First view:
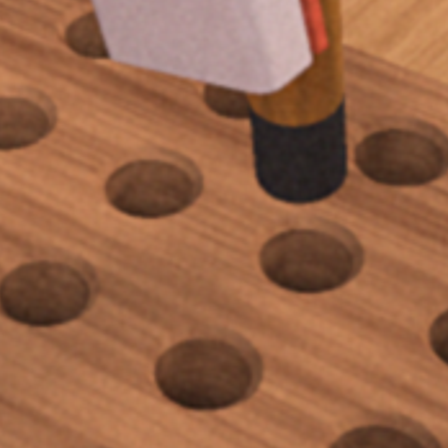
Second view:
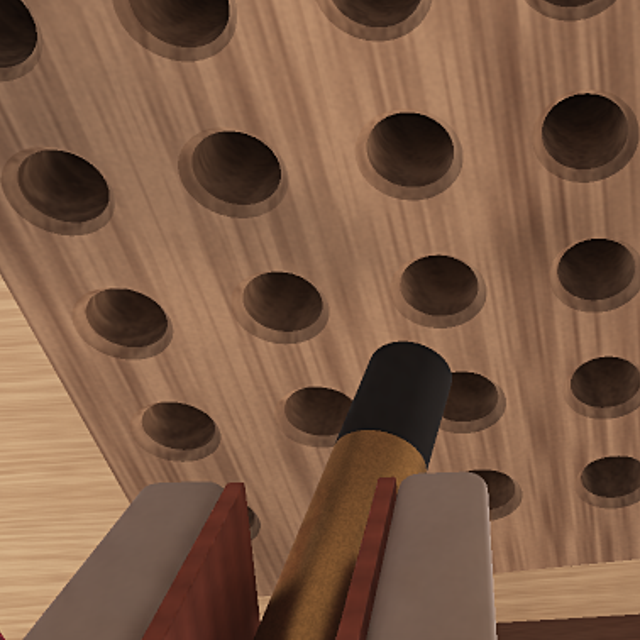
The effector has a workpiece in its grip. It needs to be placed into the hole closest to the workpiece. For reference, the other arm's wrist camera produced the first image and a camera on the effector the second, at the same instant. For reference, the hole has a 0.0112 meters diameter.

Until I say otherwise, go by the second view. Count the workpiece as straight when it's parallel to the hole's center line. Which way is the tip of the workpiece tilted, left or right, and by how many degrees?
Right, 8 degrees

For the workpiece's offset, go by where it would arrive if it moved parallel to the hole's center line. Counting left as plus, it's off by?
2.2 mm

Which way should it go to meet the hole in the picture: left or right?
Right
